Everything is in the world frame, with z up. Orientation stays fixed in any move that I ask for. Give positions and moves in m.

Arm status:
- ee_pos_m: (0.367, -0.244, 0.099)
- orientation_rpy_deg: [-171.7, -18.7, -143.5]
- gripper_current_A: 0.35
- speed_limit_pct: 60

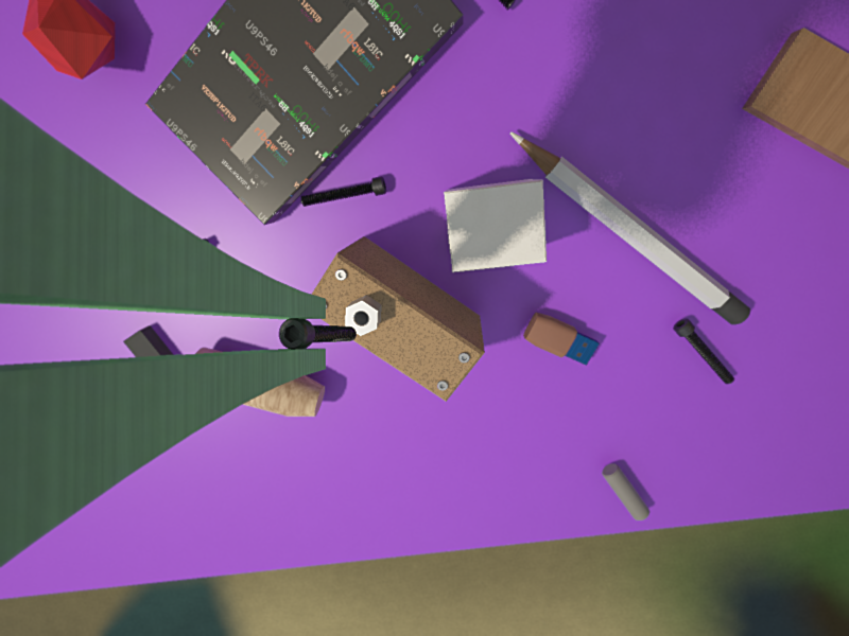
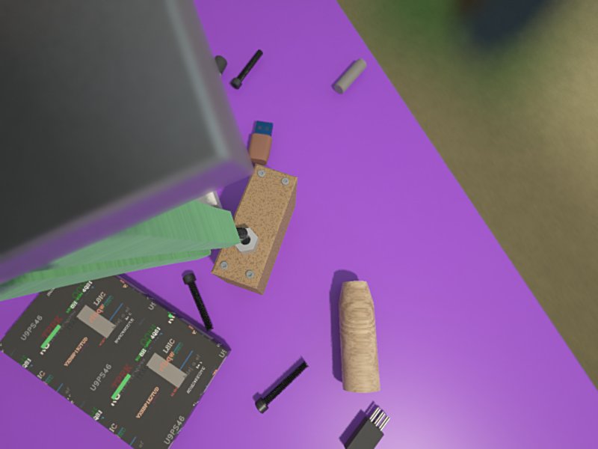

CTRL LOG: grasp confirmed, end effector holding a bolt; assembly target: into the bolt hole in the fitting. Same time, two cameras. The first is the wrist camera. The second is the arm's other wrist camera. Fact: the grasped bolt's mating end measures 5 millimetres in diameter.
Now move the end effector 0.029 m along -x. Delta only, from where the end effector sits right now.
(-0.029, 0.000, 0.000)
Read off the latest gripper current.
0.35 A
